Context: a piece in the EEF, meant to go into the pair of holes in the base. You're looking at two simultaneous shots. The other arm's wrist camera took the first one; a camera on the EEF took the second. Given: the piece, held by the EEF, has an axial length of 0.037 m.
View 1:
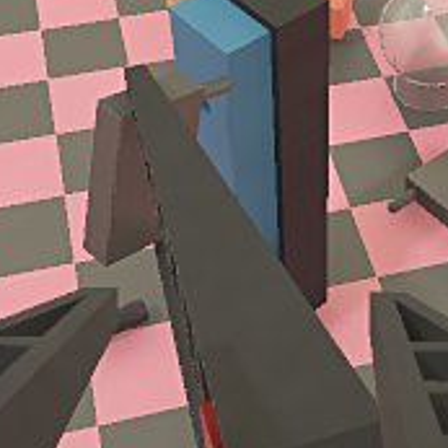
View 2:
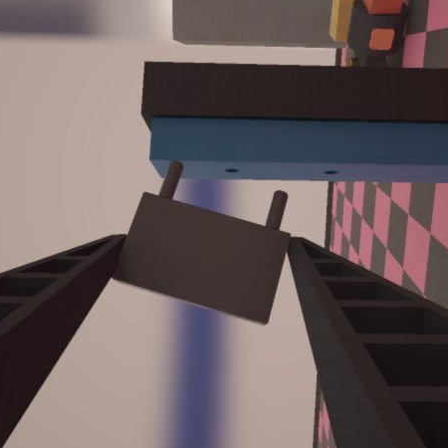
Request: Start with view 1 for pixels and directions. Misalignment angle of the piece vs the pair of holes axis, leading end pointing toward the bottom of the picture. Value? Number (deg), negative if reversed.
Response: 5
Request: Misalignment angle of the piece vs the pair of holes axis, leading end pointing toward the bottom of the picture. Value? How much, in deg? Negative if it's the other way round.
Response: 5
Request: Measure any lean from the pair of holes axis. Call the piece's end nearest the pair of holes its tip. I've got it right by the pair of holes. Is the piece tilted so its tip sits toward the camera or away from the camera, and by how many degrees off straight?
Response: Tip away from the camera, 16°
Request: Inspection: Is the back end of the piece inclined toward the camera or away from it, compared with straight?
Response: The back end is inclined 16° toward the camera.
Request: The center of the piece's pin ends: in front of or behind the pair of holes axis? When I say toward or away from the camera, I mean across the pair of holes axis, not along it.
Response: in front
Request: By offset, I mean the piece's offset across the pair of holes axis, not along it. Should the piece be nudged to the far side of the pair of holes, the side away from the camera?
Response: Yes
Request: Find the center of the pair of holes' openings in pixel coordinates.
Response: (209, 149)
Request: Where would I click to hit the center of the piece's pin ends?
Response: (217, 137)
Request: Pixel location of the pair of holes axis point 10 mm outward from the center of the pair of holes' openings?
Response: (179, 166)
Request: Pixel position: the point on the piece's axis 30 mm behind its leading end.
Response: (124, 177)
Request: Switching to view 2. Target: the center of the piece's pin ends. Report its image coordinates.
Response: (229, 177)
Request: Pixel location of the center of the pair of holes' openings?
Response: (282, 171)
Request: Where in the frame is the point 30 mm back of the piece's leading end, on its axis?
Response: (198, 277)
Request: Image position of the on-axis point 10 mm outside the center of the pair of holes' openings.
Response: (282, 202)
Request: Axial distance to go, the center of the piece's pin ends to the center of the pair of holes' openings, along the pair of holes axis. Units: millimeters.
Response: 5.1 mm
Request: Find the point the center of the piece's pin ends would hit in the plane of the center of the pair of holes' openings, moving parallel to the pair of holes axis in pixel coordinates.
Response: (229, 160)
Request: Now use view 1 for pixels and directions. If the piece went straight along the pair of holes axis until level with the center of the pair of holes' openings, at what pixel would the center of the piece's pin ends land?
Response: (233, 127)
